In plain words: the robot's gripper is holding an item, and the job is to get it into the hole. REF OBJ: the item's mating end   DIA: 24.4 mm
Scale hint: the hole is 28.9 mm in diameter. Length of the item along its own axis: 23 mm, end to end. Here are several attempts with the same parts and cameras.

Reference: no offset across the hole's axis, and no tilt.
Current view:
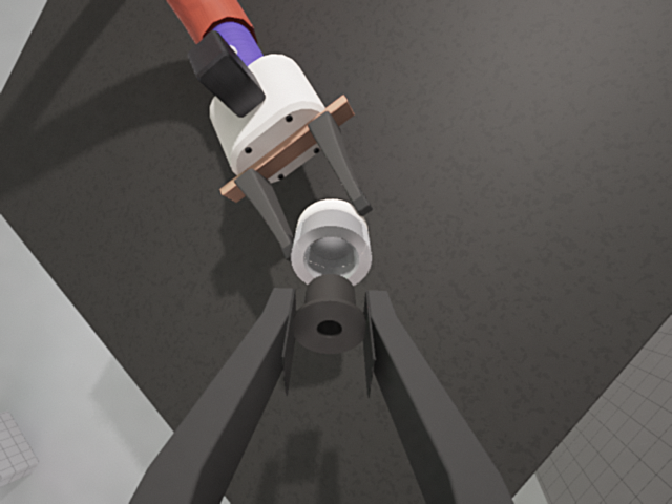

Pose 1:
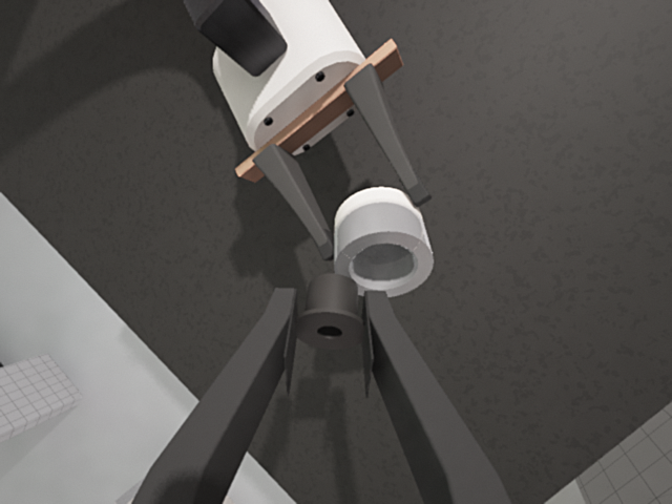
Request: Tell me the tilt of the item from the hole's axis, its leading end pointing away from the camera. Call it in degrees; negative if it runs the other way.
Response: -2.0
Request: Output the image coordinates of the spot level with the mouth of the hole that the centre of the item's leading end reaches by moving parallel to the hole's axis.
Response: (333, 287)
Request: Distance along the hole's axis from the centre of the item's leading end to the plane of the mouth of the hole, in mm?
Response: 1 mm

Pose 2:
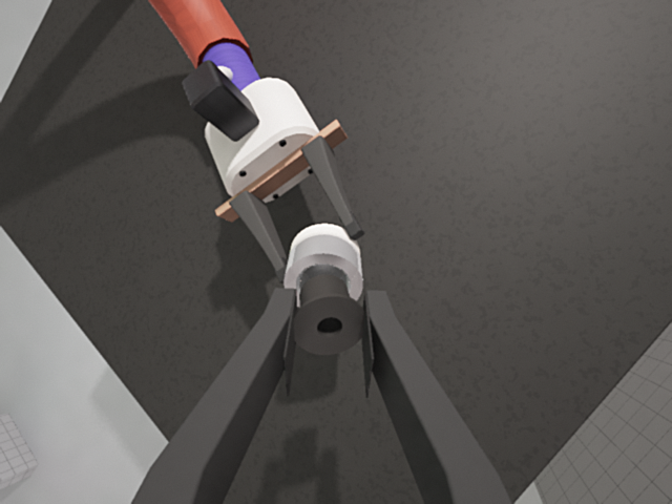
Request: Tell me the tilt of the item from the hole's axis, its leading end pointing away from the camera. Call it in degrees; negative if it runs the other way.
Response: +5.7
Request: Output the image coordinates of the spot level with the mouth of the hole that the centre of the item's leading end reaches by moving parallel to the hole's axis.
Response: (325, 267)
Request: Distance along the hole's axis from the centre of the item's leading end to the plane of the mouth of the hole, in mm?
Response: 23 mm

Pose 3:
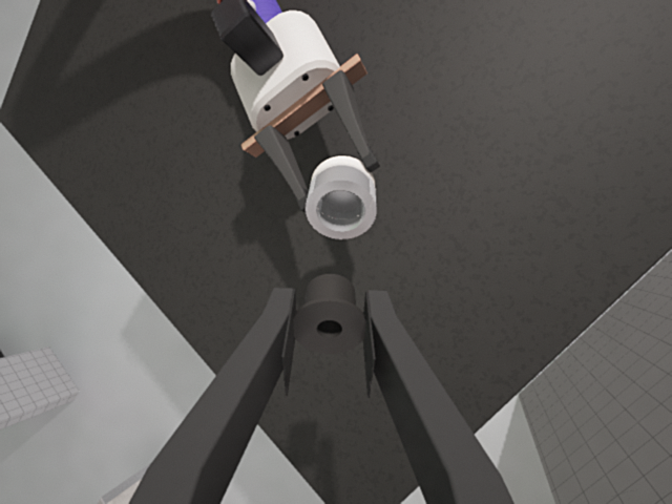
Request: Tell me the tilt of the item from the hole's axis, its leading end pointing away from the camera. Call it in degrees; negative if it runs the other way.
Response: +7.5
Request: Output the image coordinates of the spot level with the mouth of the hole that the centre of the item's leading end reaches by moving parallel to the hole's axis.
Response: (337, 215)
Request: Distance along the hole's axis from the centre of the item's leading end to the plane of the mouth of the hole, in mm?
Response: 66 mm

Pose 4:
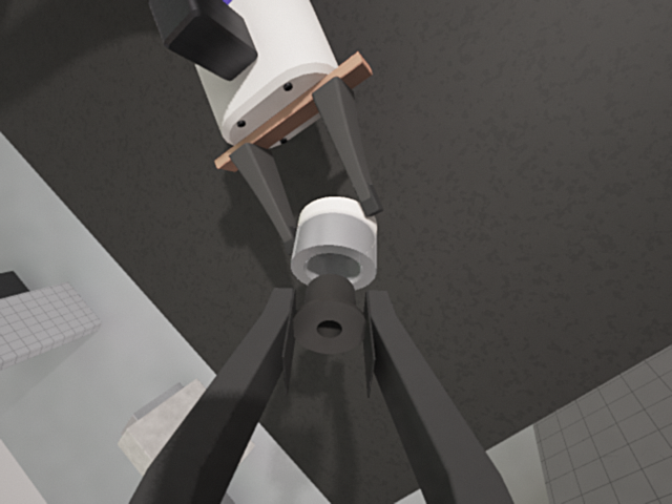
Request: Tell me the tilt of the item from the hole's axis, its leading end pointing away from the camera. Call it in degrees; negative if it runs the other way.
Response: +20.0
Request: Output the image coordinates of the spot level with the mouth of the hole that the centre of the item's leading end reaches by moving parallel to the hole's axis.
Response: (333, 267)
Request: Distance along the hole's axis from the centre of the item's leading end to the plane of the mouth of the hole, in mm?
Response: 15 mm

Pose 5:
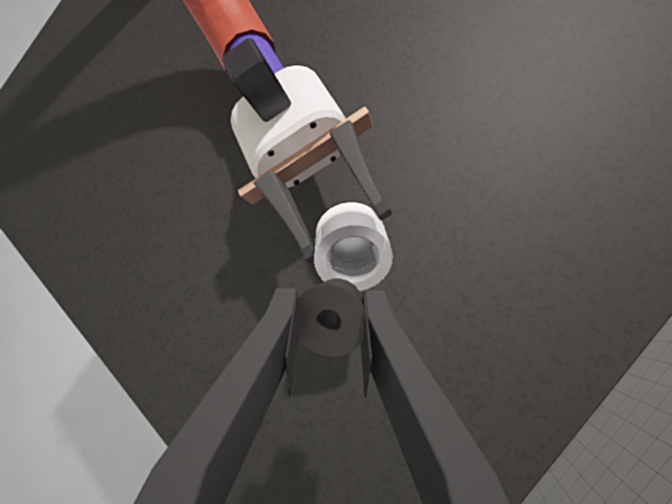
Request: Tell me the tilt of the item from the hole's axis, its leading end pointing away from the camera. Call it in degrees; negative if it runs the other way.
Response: +18.6
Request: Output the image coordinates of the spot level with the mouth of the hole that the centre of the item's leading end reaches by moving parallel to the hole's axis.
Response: (336, 265)
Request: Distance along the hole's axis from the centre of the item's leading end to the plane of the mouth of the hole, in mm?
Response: 33 mm
